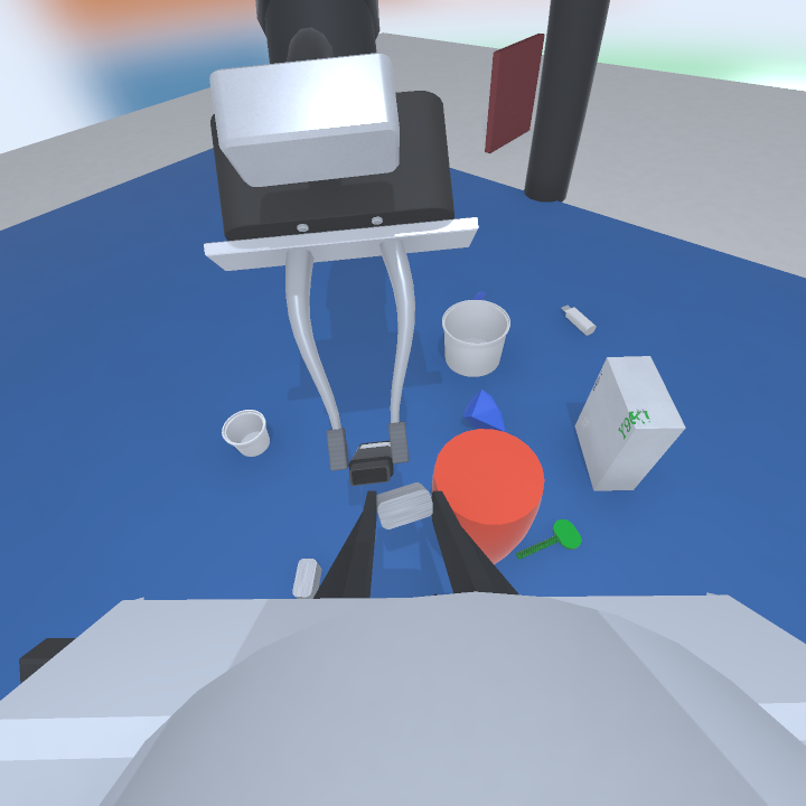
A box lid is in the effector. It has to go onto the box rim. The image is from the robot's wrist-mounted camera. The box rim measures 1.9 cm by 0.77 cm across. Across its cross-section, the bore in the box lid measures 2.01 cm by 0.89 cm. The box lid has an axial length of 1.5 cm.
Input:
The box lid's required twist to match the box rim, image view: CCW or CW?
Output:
CW
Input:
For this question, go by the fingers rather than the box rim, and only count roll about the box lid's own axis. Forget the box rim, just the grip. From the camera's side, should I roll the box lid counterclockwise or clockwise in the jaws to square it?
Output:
clockwise
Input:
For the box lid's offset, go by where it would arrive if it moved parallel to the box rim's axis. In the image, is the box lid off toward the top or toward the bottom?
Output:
Bottom
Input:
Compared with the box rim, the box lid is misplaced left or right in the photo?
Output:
Right
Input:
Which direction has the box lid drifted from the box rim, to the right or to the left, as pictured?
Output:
It has drifted to the right.
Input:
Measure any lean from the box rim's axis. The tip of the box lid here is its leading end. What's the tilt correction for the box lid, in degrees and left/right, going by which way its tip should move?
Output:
7° right
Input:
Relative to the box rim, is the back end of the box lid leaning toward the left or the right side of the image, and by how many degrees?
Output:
Toward the right side, 7 degrees
